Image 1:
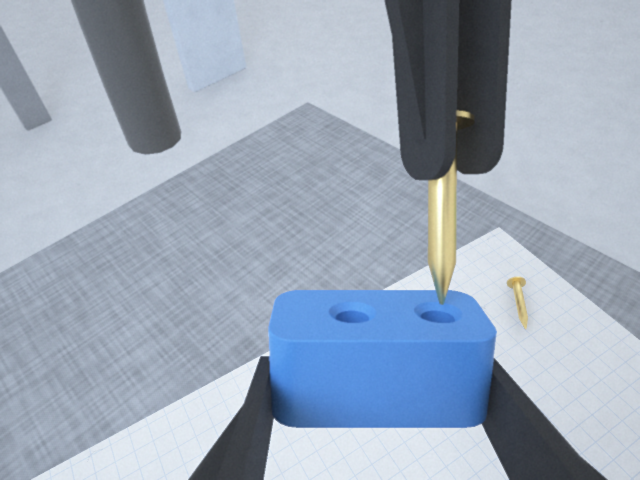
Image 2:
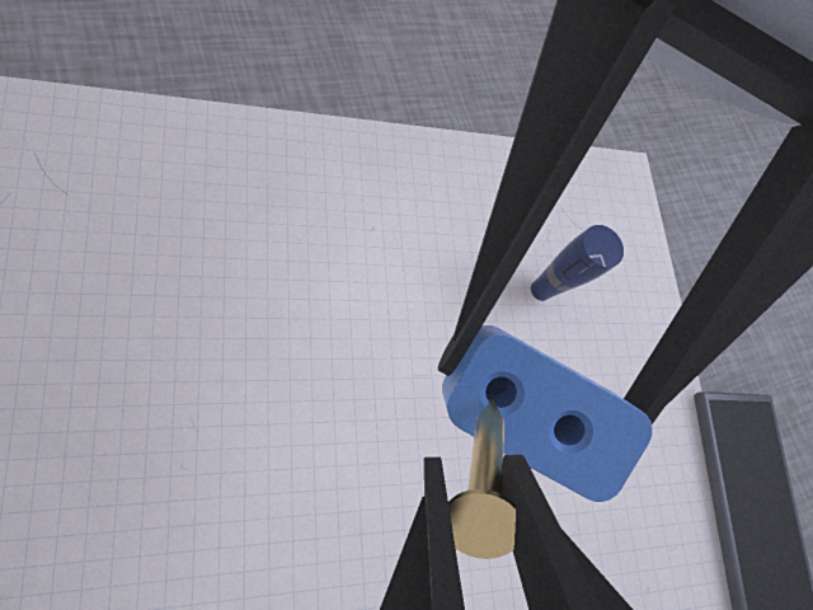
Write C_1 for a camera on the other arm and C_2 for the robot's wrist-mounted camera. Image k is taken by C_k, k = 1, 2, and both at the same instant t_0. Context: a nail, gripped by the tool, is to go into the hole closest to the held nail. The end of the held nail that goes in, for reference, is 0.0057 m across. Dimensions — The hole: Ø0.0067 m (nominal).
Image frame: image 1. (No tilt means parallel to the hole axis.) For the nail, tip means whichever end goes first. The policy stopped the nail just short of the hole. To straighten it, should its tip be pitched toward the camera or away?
Its tip should be pitched away from the camera.
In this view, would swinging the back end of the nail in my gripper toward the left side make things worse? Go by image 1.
Yes
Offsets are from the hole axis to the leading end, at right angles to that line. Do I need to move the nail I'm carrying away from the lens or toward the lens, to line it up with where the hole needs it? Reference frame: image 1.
I need to move it toward the lens.
